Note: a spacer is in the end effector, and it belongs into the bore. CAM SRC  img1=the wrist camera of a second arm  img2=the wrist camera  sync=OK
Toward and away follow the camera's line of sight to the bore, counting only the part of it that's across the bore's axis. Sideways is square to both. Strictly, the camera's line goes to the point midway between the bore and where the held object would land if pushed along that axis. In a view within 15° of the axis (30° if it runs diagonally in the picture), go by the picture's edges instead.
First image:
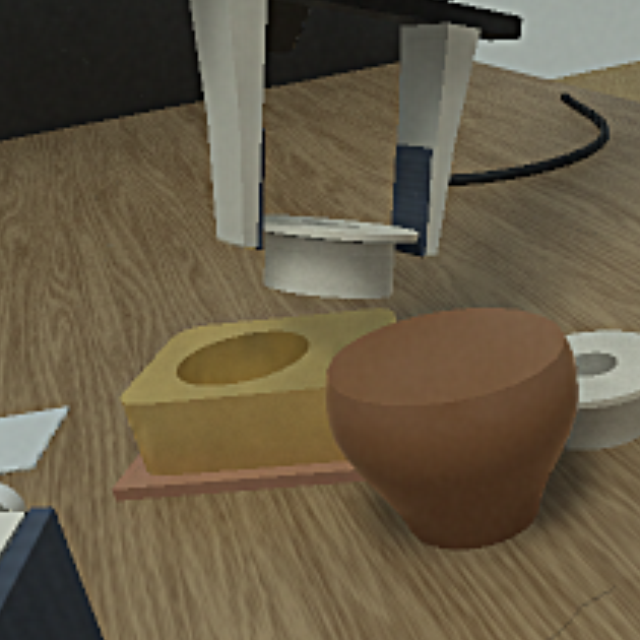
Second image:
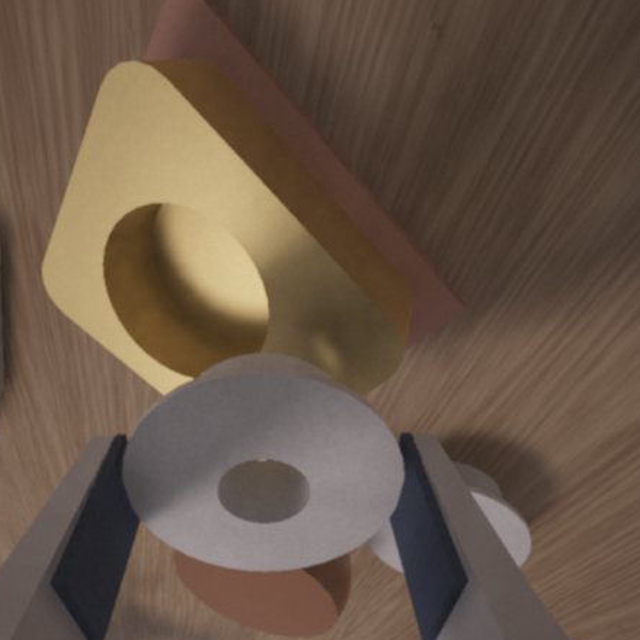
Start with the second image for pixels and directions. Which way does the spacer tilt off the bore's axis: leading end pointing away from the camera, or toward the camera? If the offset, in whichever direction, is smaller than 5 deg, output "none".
away
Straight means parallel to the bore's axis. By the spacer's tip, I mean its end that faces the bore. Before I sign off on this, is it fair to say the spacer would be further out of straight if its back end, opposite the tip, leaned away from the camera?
No
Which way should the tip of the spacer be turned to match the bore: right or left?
Right
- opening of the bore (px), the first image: (243, 357)
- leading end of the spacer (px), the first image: (328, 288)
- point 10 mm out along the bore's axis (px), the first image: (233, 325)
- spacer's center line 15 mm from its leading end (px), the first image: (330, 234)
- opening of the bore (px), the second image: (183, 304)
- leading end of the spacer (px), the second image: (265, 431)
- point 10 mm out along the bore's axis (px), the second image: (161, 324)
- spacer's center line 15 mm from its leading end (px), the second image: (264, 482)
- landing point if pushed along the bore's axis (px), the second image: (288, 386)
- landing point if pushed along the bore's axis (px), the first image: (341, 344)
